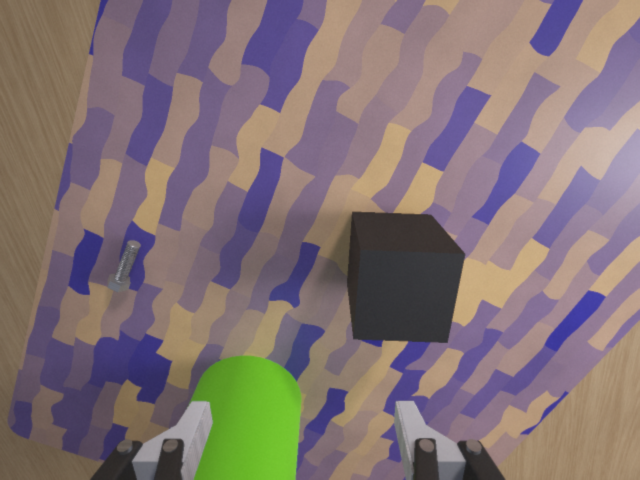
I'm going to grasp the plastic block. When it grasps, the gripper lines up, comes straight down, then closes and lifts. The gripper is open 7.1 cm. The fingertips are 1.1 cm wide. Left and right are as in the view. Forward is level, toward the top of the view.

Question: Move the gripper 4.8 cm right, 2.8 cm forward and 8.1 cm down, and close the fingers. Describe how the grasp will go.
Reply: It's held firmly, and lifts cleanly.

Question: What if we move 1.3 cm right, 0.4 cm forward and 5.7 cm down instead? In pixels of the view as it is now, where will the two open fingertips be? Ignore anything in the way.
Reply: (265, 320) and (400, 319)

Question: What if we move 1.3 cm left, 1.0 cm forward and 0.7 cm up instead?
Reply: (166, 406) and (364, 405)

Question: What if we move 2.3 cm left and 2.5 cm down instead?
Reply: (175, 367) and (332, 366)

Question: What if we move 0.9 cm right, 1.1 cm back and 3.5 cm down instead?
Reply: (252, 371) and (399, 371)
